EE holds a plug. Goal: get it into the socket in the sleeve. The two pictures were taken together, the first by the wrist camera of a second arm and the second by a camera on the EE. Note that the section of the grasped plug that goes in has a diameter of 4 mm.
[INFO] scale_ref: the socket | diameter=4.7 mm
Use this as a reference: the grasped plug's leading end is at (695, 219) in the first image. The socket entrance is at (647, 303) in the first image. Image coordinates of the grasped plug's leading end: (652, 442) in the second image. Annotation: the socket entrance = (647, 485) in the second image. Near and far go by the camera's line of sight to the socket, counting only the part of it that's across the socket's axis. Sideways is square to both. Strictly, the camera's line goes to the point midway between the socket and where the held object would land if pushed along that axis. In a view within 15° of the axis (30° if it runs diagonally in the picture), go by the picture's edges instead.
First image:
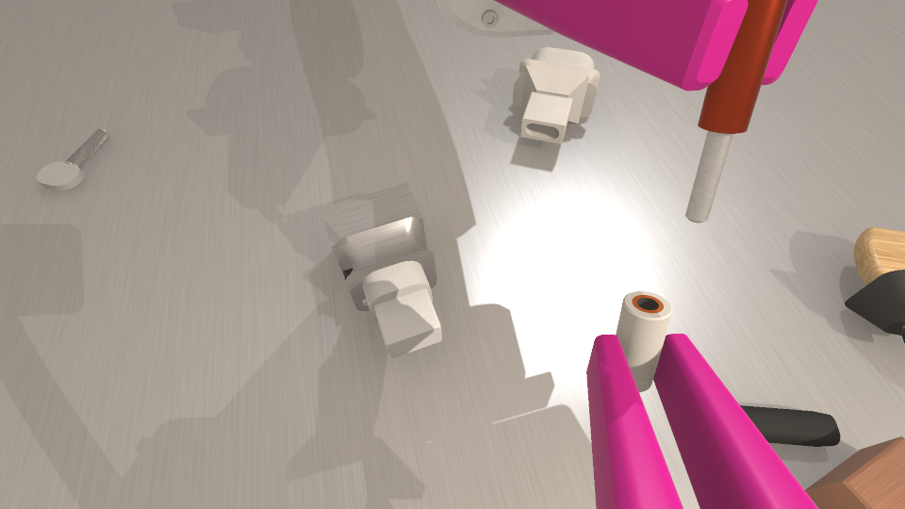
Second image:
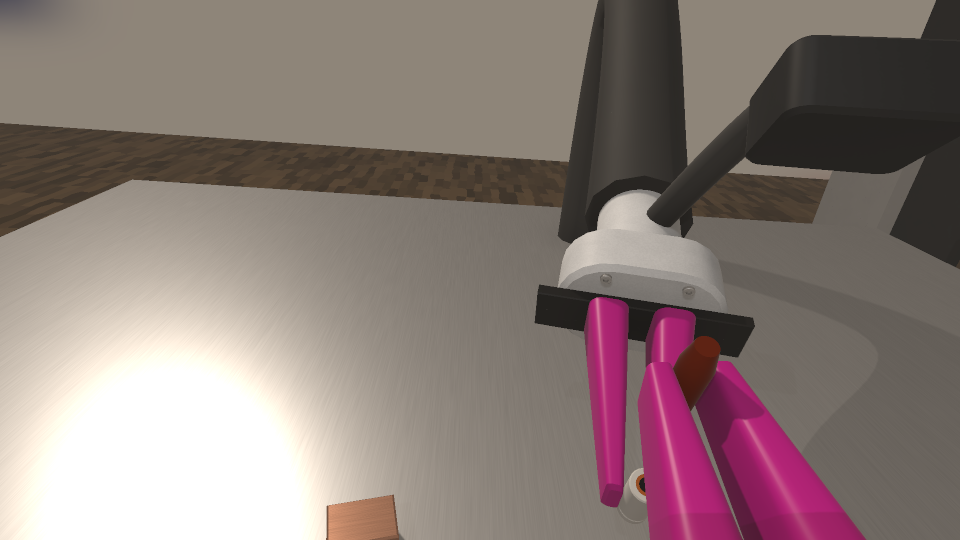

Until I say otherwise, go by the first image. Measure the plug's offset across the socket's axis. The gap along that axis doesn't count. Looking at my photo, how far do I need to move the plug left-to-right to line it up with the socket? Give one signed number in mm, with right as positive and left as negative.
-4.7 mm
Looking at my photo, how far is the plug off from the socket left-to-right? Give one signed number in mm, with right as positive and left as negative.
+4.7 mm
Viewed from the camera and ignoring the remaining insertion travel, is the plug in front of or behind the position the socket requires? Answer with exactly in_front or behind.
in_front
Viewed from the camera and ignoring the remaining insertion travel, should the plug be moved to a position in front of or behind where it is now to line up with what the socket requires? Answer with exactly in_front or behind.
behind
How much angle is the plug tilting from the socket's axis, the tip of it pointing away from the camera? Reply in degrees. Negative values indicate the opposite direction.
0
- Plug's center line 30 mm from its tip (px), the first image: (743, 52)
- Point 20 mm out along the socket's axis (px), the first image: (667, 225)
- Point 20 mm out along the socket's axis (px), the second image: (662, 461)
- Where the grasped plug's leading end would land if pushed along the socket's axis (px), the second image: (635, 471)
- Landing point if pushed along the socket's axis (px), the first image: (669, 313)
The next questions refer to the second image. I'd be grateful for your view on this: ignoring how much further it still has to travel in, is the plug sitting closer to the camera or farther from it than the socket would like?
farther
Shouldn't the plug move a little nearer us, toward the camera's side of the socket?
Yes
